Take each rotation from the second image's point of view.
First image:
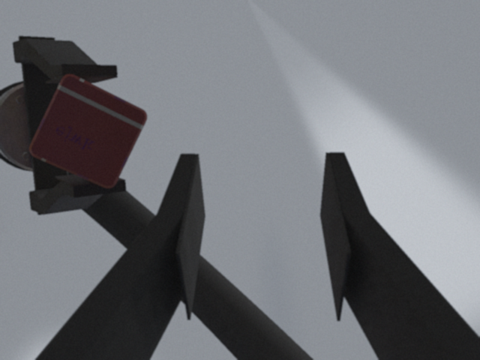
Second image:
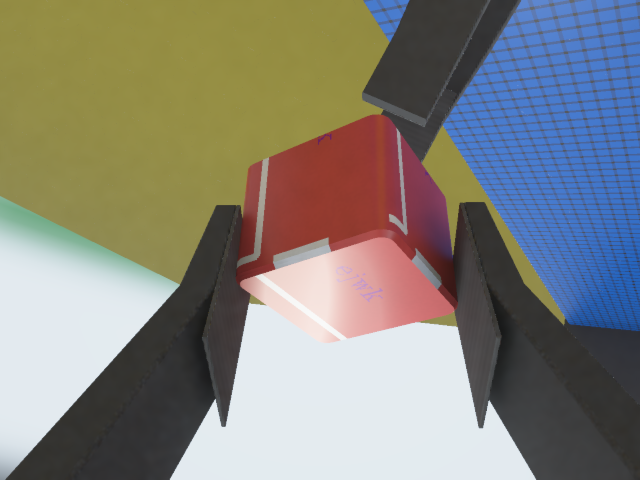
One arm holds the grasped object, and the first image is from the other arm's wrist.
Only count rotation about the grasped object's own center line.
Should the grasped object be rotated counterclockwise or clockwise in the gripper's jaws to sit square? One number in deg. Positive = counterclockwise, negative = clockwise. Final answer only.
-29

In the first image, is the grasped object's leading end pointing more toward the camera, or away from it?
Toward

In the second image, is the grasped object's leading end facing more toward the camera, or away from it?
Away
